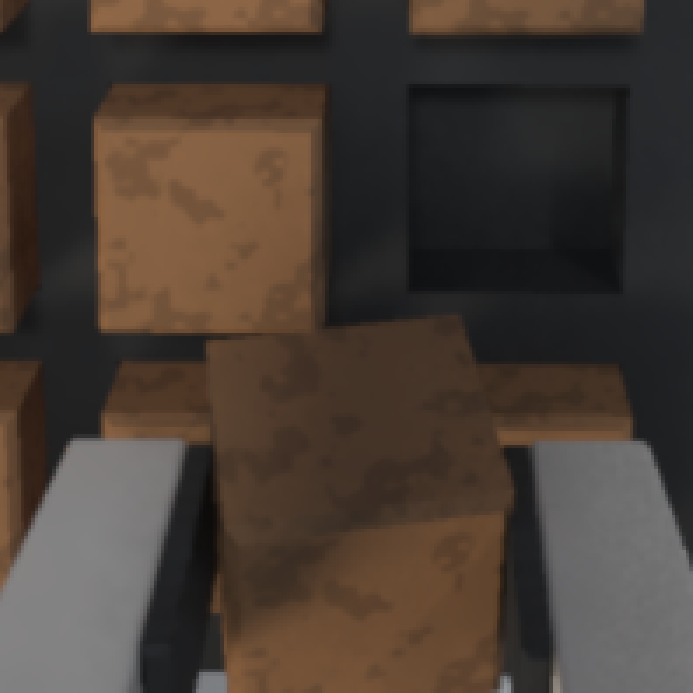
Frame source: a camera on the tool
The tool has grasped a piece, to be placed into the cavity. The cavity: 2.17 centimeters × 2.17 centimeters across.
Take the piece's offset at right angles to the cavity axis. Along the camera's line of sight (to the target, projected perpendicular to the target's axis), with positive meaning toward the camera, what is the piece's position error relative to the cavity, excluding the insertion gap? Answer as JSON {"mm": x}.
{"mm": -10.8}
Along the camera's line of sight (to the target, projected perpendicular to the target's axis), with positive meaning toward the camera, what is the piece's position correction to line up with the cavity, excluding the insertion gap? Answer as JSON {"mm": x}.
{"mm": 10.8}
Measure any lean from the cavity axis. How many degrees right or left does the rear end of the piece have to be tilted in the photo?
9.9° left.
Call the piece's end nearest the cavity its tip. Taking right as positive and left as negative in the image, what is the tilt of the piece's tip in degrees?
-9.9°
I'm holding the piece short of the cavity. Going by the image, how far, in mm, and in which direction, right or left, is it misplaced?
17.6 mm, left
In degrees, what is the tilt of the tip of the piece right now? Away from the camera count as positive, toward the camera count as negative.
-15.1°
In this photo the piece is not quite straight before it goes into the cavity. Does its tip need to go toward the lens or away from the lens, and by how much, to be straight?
Away from the lens, 15.1°
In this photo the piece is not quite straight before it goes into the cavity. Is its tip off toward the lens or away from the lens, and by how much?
Toward the lens, 15.1°
